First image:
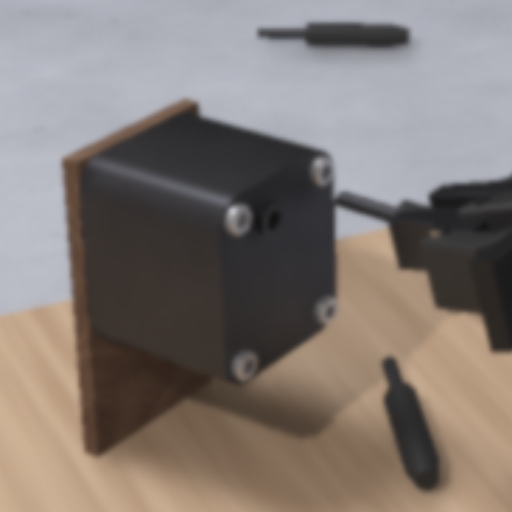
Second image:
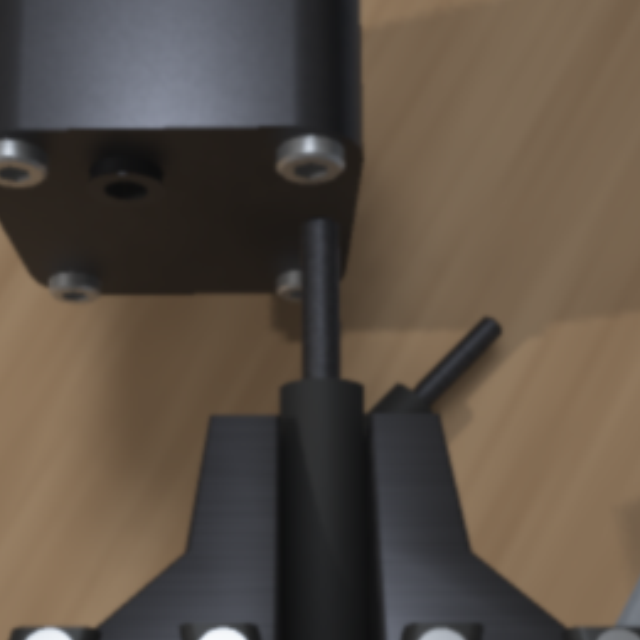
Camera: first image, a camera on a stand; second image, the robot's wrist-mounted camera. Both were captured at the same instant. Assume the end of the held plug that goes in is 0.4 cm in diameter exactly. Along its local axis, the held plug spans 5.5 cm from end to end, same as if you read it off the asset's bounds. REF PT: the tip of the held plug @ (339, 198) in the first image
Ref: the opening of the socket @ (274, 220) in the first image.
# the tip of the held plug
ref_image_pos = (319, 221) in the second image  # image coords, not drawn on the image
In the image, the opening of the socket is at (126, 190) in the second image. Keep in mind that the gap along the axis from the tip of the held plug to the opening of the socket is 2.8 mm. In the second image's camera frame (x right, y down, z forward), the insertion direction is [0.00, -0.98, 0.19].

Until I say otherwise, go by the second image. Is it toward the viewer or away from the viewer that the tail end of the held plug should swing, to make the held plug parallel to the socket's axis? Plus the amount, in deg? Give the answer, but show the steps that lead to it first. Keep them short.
If it were straight, the held plug would be seen about 67° from end-on
It's seen about 68° from end-on
Its tail end leans 68 - 67 = 1° away from the viewer, so its leading end points toward the viewer
=> toward, 1 degree
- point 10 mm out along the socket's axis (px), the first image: (309, 231)
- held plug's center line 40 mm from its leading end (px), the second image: (324, 604)
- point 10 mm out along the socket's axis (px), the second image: (124, 281)
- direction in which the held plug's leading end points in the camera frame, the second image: [0.00, -0.98, 0.17]
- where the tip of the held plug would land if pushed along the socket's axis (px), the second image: (319, 196)
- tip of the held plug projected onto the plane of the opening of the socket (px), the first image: (329, 195)
